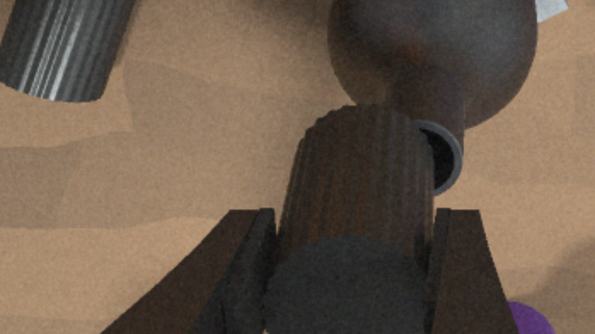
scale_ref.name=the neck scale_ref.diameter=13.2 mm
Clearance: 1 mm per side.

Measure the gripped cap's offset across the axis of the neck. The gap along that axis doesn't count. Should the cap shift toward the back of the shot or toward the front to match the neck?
Toward the front
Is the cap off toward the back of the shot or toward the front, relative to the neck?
Toward the back
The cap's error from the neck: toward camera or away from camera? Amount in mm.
Away from camera, 1.4 mm.
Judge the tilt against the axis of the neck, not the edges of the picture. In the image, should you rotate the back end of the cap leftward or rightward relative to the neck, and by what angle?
Leftward, 3°
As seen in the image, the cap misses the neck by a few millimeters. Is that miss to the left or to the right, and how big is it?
To the left, 7.5 mm
